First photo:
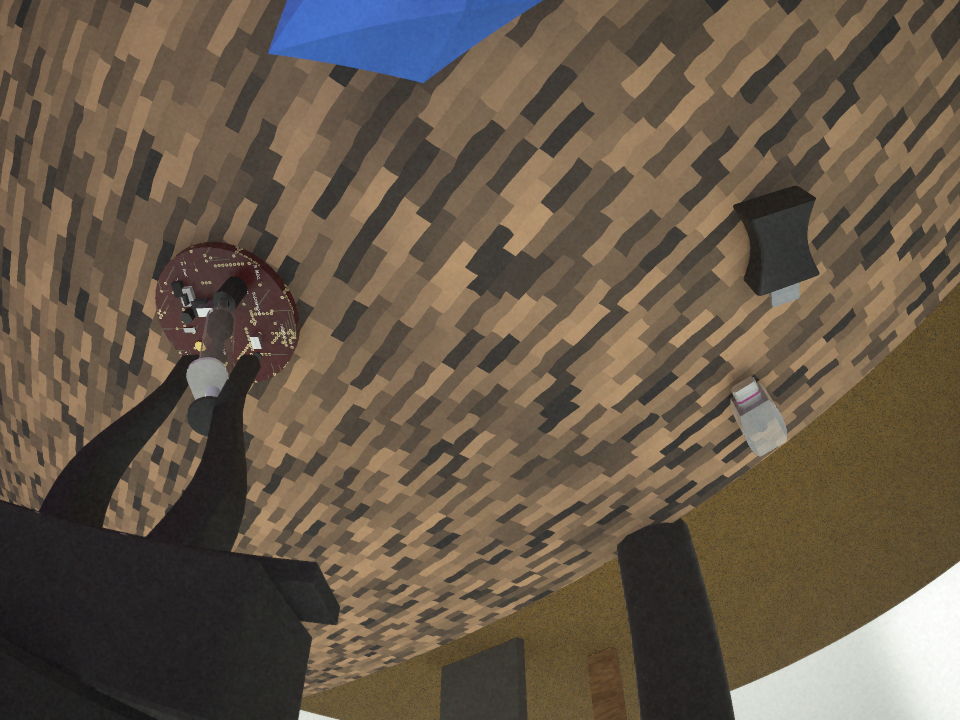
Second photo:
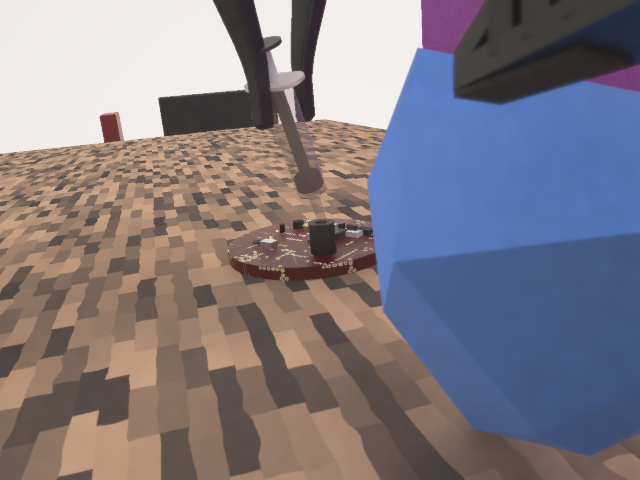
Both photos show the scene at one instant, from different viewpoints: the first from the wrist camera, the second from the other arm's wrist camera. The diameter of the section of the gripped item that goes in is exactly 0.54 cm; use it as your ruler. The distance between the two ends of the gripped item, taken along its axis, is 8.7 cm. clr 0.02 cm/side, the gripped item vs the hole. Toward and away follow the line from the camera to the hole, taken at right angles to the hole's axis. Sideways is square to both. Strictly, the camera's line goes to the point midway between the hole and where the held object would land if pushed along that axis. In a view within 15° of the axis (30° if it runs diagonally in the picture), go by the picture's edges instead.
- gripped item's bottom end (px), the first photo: [223, 301]
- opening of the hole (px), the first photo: [223, 303]
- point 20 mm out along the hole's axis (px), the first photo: [206, 325]
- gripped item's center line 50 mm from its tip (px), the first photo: [216, 358]
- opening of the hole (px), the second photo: [321, 222]
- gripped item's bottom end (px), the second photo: [322, 220]
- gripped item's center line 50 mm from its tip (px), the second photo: [289, 127]
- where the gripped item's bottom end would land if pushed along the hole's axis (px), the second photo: [322, 222]
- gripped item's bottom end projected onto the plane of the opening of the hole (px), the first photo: [224, 300]
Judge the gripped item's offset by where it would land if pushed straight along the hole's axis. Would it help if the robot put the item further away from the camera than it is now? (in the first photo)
Yes
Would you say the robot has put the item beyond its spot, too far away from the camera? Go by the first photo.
No
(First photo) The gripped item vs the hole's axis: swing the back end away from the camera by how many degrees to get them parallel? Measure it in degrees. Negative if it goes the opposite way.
17
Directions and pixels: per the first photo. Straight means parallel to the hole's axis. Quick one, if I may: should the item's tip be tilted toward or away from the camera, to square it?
Toward
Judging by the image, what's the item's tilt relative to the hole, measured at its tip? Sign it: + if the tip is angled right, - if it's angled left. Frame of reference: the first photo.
-13°
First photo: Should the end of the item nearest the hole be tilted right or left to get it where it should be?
right
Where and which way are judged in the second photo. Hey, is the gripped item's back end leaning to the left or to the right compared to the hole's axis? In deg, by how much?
left, 12 deg
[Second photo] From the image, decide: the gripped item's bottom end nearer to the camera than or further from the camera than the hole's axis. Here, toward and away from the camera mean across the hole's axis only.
nearer
